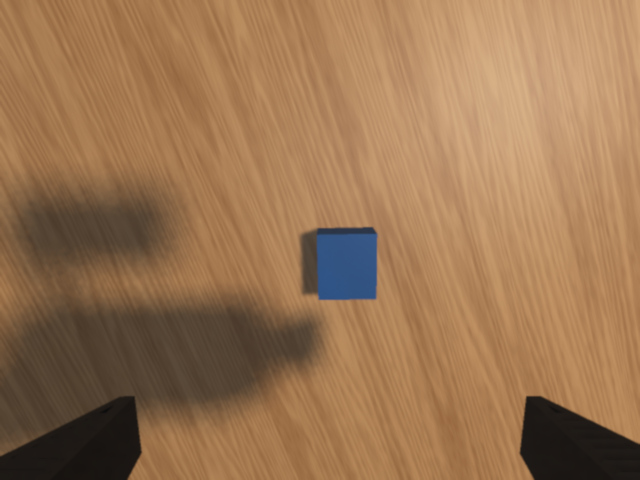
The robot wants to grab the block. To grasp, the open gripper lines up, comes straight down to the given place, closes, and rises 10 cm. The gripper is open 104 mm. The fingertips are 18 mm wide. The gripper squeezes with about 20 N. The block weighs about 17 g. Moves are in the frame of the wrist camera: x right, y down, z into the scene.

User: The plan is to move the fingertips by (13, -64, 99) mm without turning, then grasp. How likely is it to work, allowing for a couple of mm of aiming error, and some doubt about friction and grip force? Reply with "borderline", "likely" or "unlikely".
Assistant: borderline
